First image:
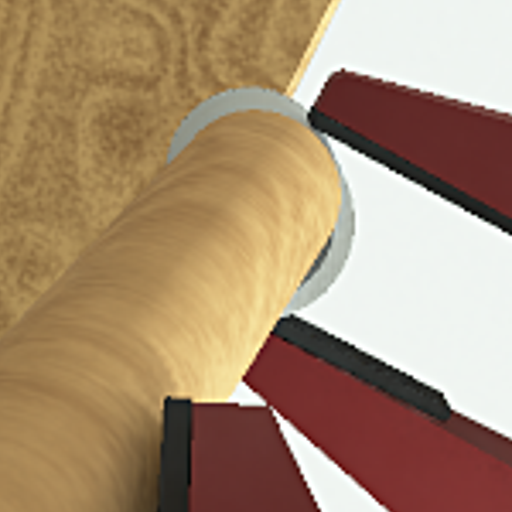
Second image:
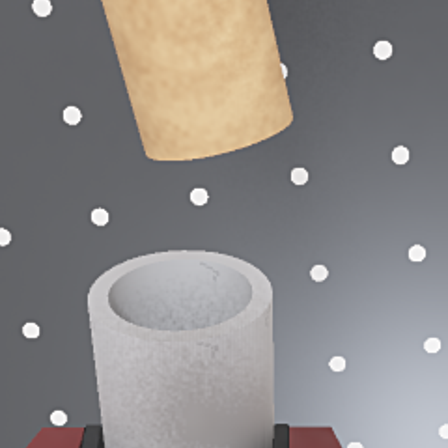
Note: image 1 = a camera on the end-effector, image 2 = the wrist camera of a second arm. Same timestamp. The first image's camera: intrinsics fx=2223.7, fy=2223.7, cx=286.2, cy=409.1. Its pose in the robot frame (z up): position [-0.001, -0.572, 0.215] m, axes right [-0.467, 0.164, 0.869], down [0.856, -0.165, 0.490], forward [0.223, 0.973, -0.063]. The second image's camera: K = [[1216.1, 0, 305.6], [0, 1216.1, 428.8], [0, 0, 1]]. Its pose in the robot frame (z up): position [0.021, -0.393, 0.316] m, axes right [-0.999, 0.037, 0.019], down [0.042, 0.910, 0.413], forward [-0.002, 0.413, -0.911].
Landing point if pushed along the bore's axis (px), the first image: [255, 169]
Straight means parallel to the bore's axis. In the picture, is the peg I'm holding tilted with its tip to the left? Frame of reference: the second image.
No
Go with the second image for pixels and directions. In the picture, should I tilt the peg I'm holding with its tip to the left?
Yes
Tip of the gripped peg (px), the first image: [258, 192]
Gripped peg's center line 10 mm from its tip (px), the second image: [193, 35]
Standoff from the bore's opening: 17.1 mm
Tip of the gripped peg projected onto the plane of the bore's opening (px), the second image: [225, 281]
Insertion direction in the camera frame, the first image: [-0.03, -0.23, 0.97]
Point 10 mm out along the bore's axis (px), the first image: [257, 238]
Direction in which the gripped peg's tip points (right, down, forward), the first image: [0.19, -0.35, 0.92]
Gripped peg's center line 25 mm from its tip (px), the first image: [197, 270]
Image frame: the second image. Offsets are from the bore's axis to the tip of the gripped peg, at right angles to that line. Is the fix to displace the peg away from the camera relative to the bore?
No
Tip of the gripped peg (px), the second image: [219, 134]
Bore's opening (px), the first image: [256, 223]
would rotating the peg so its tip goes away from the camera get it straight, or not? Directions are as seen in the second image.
yes
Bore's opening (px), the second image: [180, 293]
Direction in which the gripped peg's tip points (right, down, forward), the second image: [0.22, 0.86, 0.47]
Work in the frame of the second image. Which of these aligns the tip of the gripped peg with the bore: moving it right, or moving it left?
Left
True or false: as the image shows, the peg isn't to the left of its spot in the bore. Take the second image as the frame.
True
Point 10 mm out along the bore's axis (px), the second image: [174, 209]
